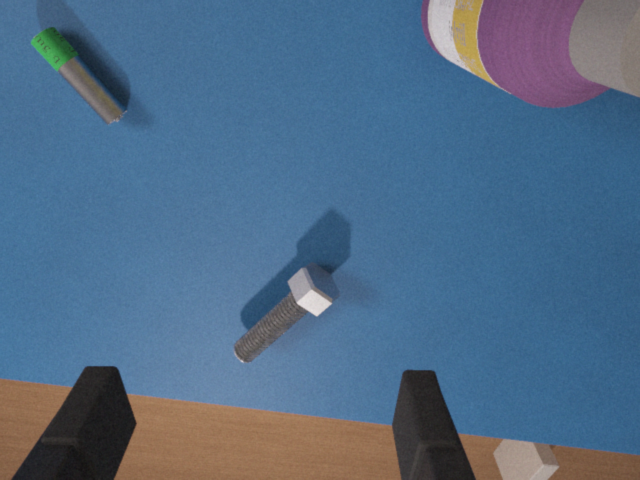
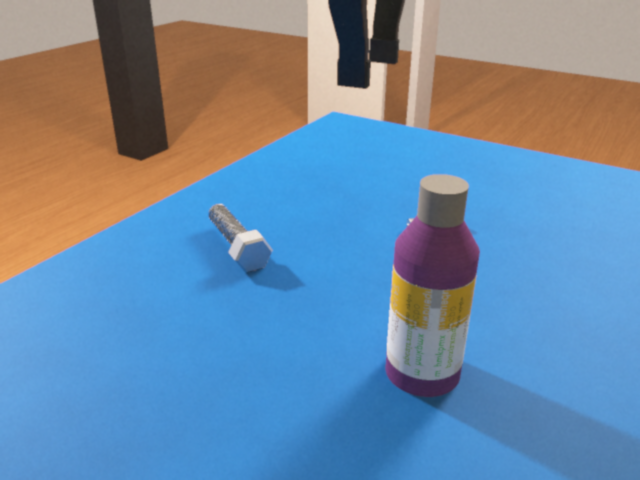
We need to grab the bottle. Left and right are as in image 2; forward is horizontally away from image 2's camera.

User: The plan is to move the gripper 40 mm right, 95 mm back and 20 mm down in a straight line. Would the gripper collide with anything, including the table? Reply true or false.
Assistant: false
